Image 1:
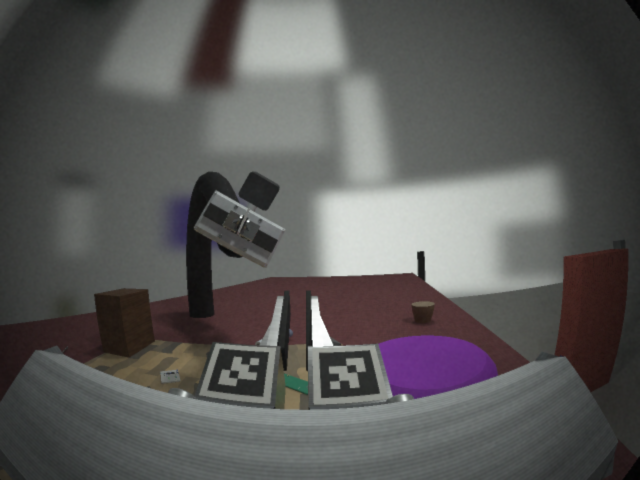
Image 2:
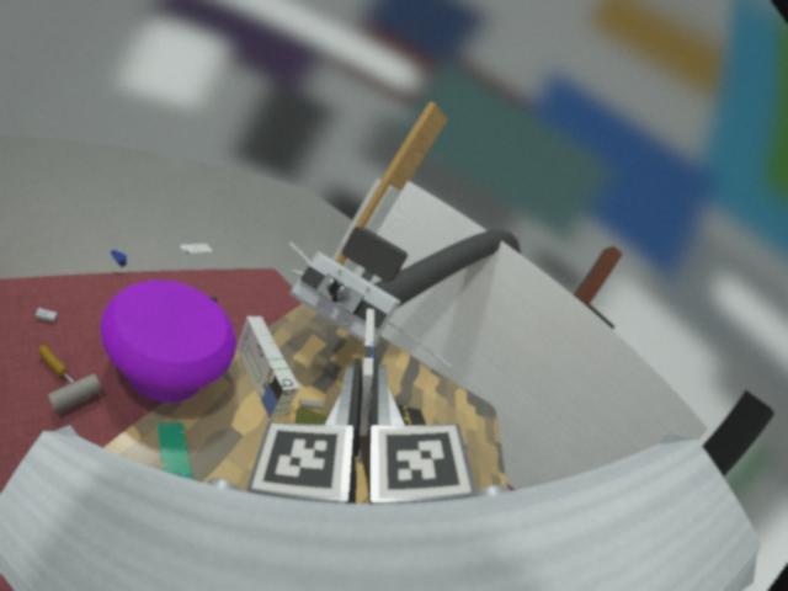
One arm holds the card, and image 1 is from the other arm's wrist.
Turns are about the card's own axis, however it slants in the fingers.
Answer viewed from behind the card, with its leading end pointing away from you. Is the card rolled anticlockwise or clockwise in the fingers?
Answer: Clockwise
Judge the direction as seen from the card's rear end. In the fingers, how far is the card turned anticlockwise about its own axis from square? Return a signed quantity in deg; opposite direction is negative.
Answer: -5
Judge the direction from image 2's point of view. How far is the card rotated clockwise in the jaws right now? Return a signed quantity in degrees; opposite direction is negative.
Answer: 5
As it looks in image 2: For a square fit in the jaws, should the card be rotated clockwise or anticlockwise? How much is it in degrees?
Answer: 5° anticlockwise
